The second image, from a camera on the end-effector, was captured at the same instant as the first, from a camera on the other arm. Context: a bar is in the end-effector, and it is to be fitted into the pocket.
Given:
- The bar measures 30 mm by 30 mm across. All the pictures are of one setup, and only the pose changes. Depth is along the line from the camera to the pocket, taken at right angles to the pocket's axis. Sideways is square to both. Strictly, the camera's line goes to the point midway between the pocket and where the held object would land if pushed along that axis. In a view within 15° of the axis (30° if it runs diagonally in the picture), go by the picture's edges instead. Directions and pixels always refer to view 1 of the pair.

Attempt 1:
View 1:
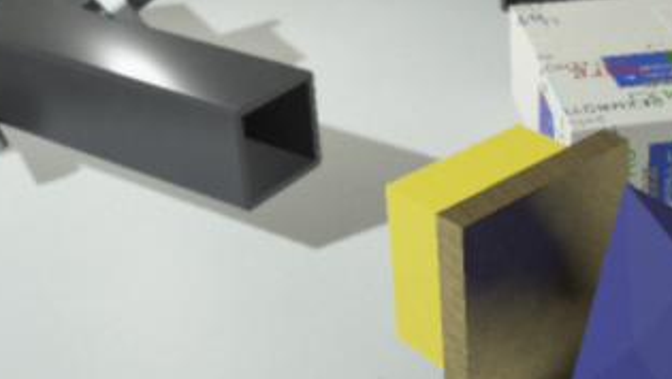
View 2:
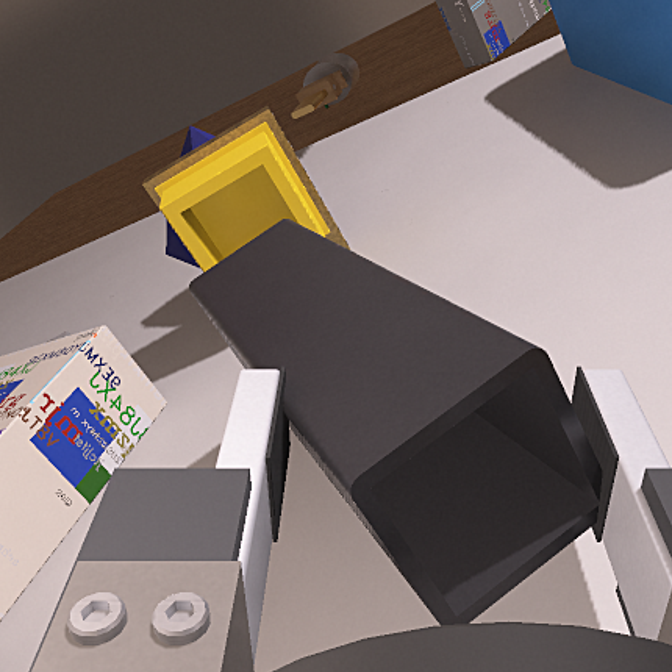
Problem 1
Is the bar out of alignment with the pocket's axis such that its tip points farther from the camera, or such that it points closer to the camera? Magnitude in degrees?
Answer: farther, 10°

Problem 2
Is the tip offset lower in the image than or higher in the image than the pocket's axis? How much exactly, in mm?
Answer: lower, 3.0 mm

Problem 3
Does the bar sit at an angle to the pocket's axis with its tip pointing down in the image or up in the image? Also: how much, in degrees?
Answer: up, 10°

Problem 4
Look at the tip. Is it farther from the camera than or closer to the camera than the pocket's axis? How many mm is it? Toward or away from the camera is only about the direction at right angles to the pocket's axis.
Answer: closer, 2.9 mm
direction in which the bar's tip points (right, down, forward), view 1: [0.87, 0.19, -0.45]

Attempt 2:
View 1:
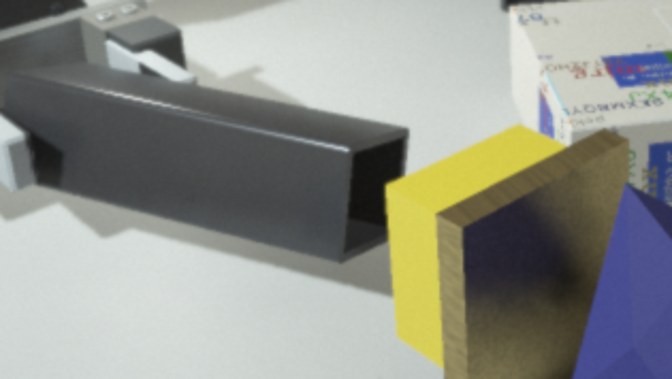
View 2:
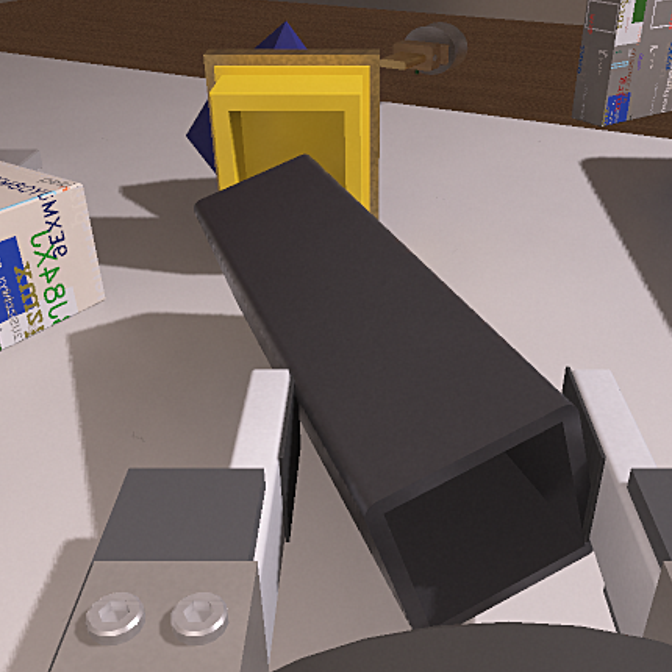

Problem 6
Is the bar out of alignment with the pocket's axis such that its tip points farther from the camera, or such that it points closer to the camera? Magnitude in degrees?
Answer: farther, 15°

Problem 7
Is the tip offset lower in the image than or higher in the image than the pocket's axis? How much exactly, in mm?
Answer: lower, 2.7 mm

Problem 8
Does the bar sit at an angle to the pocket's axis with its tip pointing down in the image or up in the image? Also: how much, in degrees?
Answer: up, 15°

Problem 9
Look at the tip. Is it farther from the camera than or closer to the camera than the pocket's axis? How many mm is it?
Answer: farther, 4.5 mm
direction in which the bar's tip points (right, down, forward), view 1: [0.92, 0.14, -0.35]

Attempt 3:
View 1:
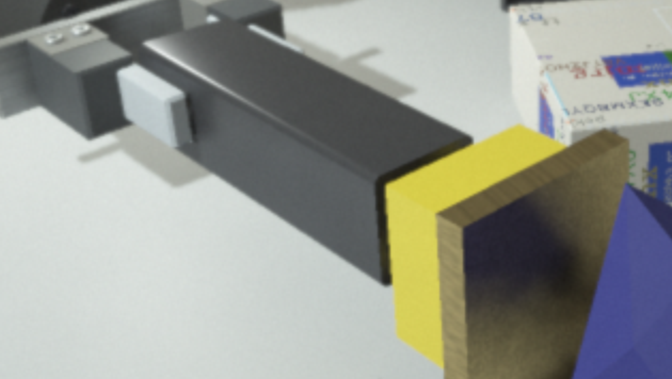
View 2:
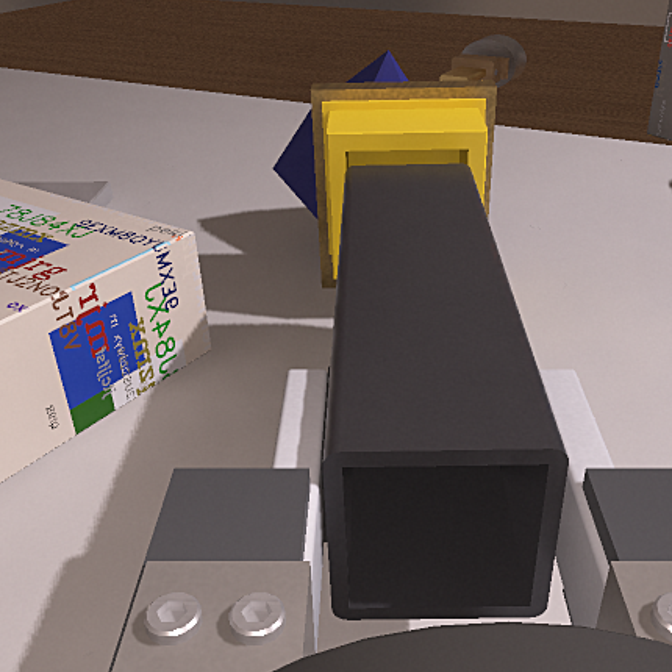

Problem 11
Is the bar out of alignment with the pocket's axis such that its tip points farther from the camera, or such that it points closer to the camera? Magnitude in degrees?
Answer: 0°

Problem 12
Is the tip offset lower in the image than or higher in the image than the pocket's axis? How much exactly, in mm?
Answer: higher, 0.1 mm

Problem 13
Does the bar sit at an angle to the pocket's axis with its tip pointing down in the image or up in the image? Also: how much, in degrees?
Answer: 0°

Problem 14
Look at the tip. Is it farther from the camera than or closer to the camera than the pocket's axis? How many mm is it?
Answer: farther, 0.1 mm
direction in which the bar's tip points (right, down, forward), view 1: [0.72, 0.26, -0.64]

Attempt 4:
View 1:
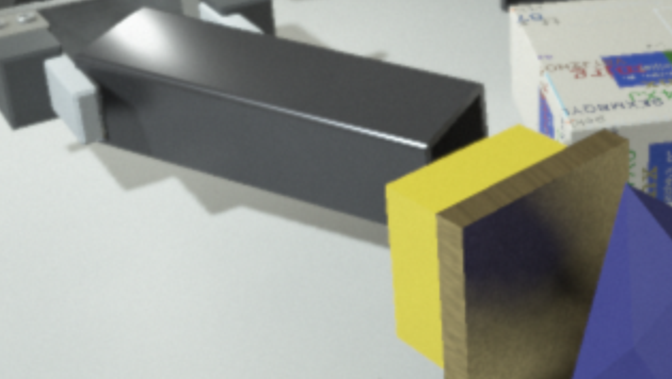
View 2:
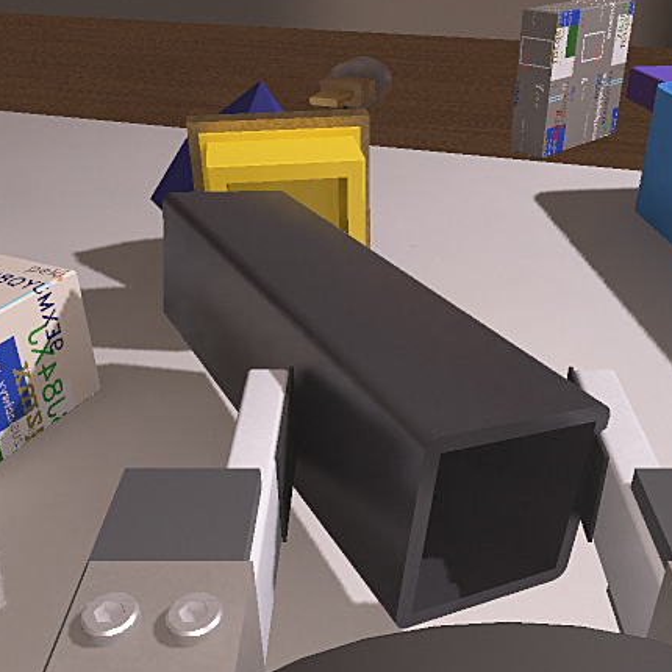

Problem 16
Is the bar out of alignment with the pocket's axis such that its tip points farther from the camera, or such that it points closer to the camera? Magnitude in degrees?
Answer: farther, 16°

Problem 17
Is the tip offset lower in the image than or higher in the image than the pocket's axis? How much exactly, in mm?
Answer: higher, 14.1 mm

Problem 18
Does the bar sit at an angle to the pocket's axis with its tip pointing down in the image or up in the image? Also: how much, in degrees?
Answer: up, 12°

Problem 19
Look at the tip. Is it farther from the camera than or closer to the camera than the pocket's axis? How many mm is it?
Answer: farther, 9.5 mm
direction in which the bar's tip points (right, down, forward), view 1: [0.91, 0.18, -0.37]

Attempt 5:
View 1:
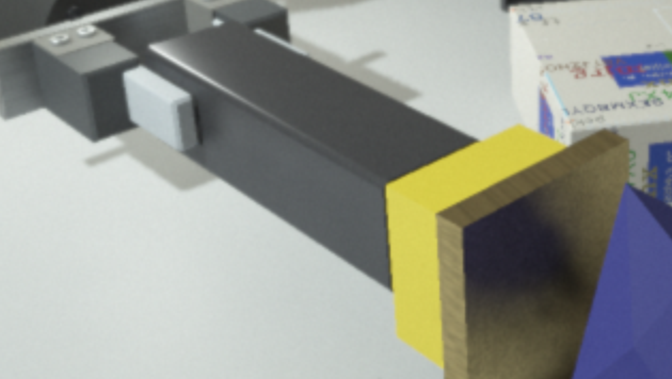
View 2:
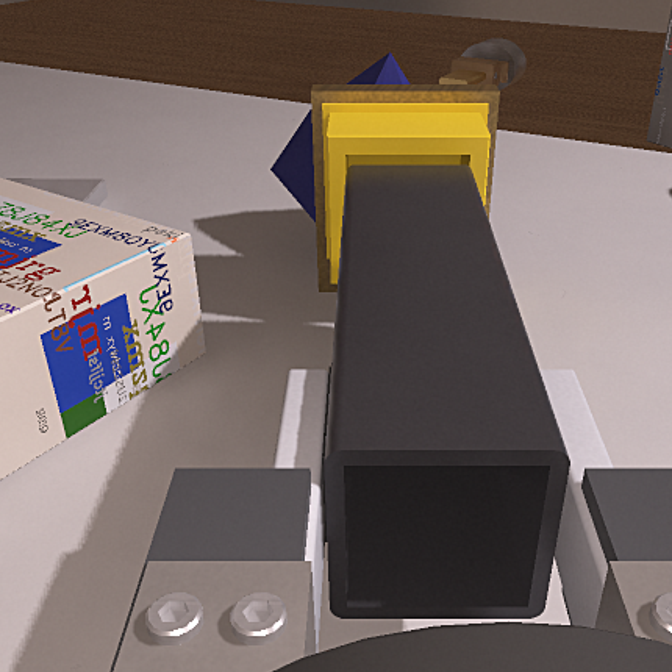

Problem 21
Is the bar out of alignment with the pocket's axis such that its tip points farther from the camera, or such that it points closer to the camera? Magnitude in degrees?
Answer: 0°

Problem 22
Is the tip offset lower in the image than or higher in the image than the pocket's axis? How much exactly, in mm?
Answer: 0.0 mm

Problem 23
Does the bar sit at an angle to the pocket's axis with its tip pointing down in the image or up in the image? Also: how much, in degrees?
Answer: 0°

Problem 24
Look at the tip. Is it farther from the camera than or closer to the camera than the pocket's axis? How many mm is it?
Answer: 0.0 mm
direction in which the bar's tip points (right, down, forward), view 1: [0.72, 0.26, -0.64]

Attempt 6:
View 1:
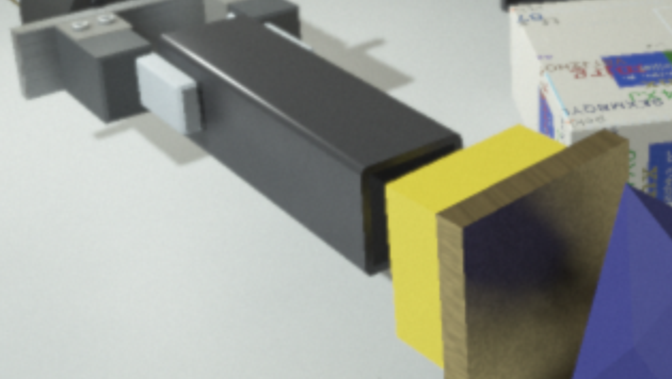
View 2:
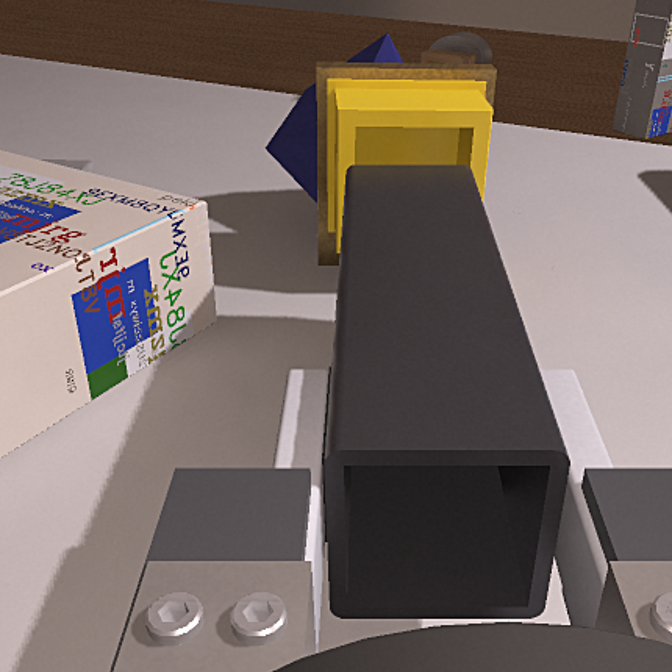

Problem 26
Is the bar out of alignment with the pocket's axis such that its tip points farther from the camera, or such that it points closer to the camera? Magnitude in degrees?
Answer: closer, 3°

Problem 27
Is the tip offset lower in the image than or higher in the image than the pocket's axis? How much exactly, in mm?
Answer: lower, 0.3 mm

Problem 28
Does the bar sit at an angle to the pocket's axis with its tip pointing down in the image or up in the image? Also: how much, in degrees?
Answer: down, 2°

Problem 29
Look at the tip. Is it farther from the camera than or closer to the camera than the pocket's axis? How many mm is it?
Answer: farther, 4.4 mm
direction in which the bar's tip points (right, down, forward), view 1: [0.68, 0.27, -0.68]
